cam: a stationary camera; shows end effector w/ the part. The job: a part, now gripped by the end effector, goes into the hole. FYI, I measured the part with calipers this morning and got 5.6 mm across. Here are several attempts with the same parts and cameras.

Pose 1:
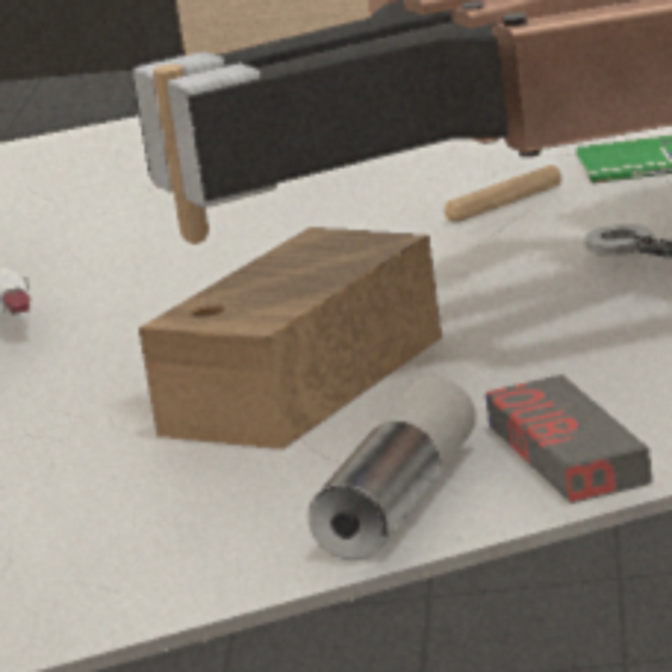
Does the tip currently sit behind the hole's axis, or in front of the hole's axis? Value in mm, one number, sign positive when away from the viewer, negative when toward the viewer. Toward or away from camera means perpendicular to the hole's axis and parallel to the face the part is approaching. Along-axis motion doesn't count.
0
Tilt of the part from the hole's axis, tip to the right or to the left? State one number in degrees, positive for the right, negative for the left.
0
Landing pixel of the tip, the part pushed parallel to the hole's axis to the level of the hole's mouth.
[207, 310]
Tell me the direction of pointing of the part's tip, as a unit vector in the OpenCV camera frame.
[0.07, 0.92, 0.39]

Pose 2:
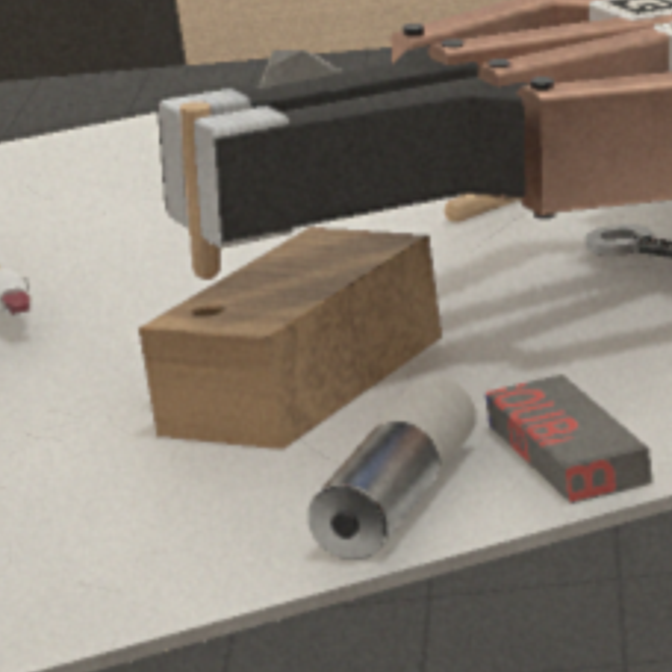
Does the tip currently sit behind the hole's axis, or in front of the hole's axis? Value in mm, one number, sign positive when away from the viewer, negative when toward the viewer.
-1
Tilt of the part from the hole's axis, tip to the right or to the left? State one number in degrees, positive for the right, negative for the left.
-5
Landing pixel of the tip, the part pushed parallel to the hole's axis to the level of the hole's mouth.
[212, 311]
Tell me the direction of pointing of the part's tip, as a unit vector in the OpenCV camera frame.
[-0.02, 0.91, 0.41]

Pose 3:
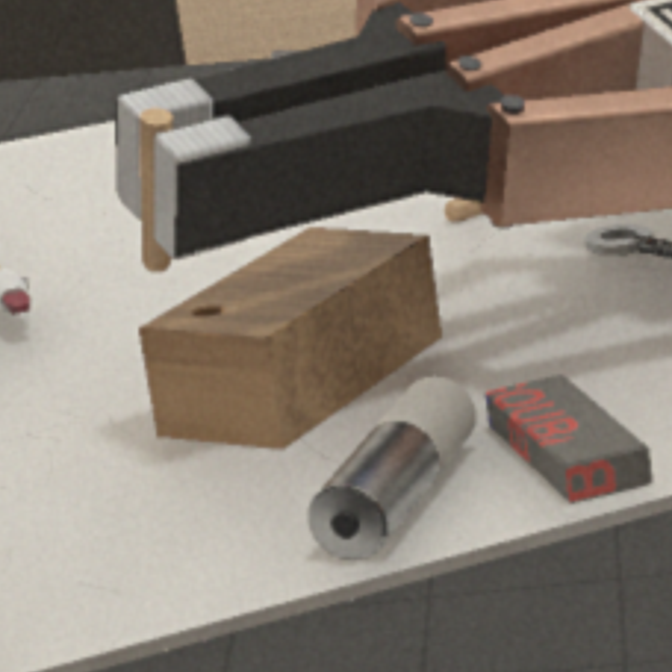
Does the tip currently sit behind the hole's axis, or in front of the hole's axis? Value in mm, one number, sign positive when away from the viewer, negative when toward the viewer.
-4
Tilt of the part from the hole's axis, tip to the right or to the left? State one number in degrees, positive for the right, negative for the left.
-8
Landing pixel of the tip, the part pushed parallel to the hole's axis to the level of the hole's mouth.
[166, 324]
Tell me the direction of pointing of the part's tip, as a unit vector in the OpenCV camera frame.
[-0.14, 0.77, 0.62]

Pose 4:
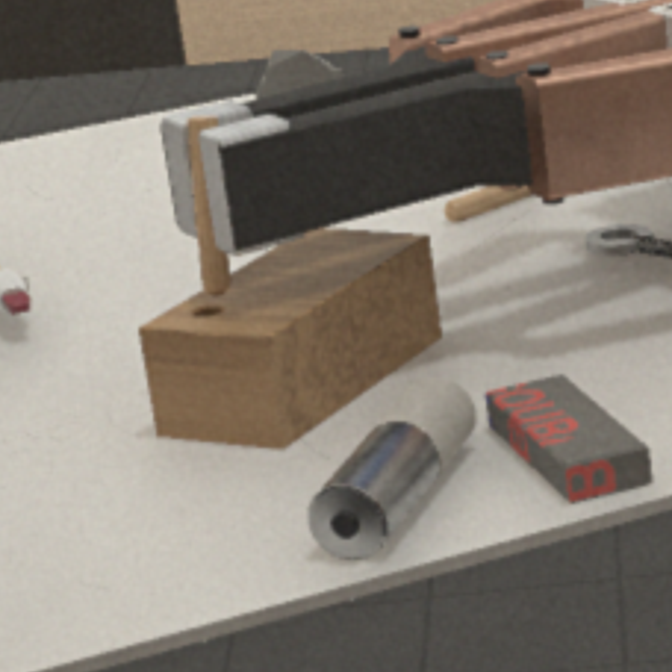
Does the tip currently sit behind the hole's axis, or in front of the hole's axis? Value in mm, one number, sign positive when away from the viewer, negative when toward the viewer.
2
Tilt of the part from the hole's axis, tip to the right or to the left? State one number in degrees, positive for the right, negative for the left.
-4
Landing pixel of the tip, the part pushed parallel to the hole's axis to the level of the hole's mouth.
[219, 306]
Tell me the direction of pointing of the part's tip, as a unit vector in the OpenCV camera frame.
[0.03, 0.97, 0.23]

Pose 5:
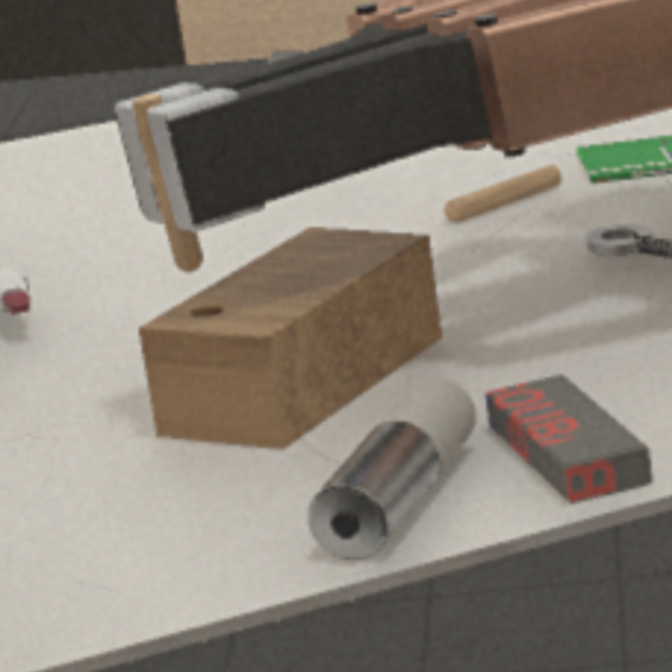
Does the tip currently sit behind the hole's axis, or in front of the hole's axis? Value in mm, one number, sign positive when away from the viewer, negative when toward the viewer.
1
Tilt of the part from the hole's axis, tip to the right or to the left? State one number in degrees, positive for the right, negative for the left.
5
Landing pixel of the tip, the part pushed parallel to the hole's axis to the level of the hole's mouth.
[198, 310]
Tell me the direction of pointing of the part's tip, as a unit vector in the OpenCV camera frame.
[0.17, 0.92, 0.35]
